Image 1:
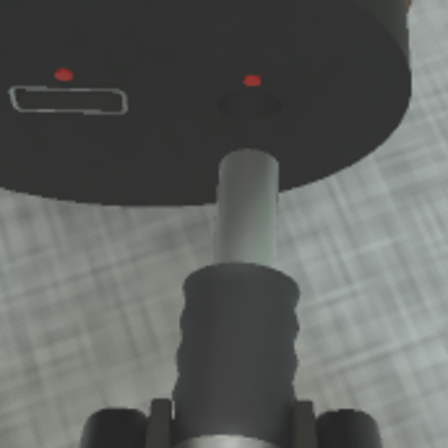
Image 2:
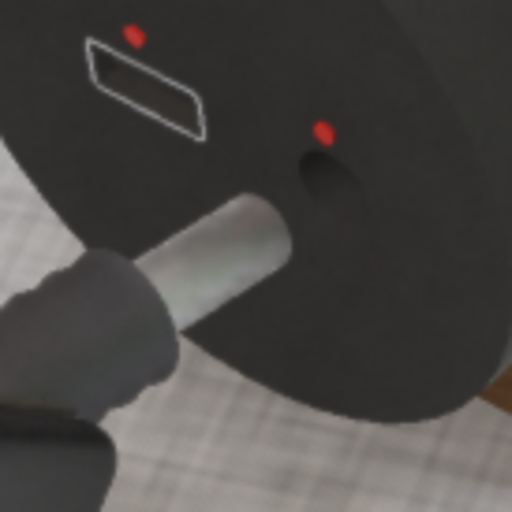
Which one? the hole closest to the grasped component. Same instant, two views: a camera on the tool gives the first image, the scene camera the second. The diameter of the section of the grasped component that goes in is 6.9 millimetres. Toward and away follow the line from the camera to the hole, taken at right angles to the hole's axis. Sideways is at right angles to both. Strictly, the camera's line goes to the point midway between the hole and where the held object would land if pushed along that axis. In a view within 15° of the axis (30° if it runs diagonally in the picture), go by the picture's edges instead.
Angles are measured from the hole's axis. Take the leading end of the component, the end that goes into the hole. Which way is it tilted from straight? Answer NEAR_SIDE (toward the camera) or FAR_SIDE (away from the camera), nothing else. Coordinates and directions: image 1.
FAR_SIDE
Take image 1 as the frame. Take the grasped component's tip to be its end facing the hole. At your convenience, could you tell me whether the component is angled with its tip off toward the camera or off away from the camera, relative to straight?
Away
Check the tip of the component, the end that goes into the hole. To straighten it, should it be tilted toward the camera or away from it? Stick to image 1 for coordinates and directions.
Toward the camera
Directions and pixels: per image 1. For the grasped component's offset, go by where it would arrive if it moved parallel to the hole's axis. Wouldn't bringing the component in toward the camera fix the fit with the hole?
No
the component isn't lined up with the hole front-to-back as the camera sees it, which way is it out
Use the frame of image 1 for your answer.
forward, toward the camera
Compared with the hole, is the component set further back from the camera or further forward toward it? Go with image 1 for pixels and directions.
Further forward
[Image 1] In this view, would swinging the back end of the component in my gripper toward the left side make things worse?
Yes
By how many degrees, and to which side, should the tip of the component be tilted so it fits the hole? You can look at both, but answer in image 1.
3° to the left
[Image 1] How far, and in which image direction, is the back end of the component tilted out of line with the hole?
3° to the left
